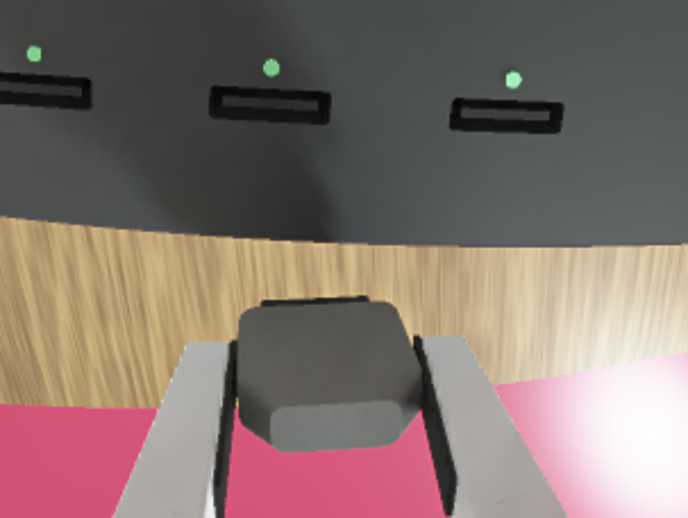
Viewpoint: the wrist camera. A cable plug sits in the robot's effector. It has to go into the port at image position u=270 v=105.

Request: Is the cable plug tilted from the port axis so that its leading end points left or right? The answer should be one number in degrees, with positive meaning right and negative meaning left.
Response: -4
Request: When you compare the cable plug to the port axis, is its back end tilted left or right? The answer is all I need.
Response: Right
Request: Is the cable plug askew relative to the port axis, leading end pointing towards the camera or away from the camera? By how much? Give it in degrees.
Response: 7° away
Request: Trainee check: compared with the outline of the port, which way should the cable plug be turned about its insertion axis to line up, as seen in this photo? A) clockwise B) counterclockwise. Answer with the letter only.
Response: A
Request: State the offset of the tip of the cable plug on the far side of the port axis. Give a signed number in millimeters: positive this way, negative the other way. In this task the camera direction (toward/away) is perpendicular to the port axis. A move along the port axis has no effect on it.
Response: 29.4
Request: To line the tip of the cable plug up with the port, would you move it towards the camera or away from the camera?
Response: Towards
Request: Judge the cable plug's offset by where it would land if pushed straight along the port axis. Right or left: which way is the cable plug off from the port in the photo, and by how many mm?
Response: Right, 6.8 mm
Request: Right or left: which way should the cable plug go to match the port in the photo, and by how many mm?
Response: Left, 6.8 mm
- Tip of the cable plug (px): (314, 310)
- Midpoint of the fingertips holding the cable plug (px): (325, 355)
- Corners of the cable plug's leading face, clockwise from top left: (259, 299), (369, 294), (368, 321), (260, 326)
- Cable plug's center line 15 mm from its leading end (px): (324, 365)
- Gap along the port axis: 1.8 mm
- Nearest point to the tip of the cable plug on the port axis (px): (269, 110)
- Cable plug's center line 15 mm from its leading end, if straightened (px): (315, 377)
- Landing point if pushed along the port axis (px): (314, 303)
